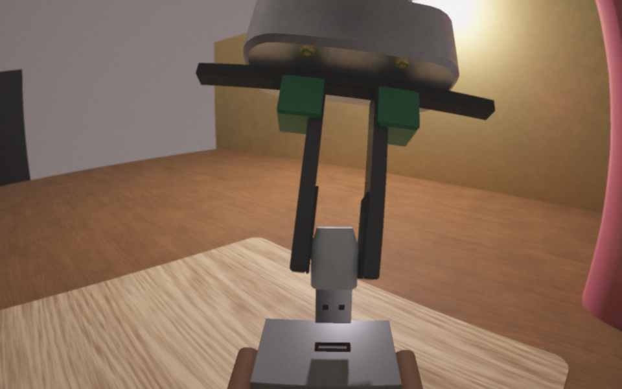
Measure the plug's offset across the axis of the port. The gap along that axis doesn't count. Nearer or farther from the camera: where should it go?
nearer
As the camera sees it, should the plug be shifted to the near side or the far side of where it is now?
the near side
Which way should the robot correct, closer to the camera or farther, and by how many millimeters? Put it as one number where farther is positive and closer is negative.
-4.2 mm
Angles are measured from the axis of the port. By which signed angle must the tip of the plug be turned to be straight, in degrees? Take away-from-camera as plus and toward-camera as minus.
+21°
